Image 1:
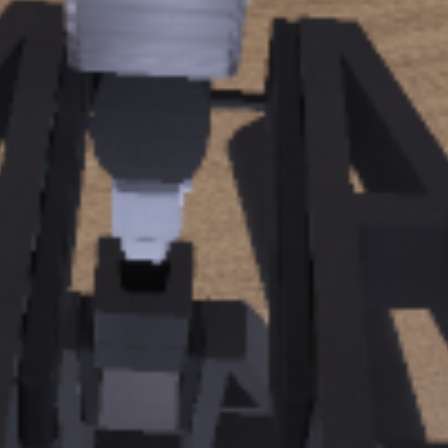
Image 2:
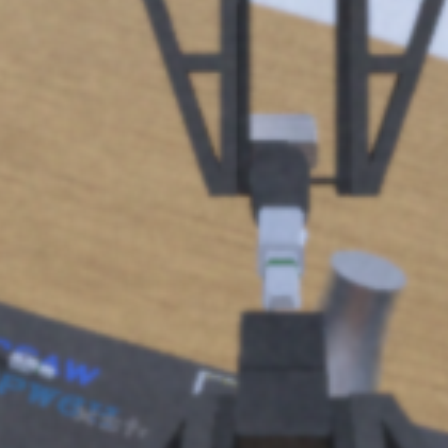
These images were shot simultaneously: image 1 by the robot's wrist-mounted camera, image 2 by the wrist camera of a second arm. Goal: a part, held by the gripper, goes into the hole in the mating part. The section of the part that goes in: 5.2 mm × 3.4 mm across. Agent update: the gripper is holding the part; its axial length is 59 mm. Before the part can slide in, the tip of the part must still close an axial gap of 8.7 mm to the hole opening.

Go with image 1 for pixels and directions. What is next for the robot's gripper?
It's lined up and straight, so guide it straight in.
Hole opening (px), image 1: (144, 276)
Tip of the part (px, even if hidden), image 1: (145, 249)
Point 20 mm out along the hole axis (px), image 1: (146, 210)
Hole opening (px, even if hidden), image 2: (281, 339)
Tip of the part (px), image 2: (281, 302)
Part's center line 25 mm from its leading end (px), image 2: (280, 215)
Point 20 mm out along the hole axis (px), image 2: (281, 260)
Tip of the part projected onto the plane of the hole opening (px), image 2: (281, 339)
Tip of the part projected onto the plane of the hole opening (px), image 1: (144, 276)
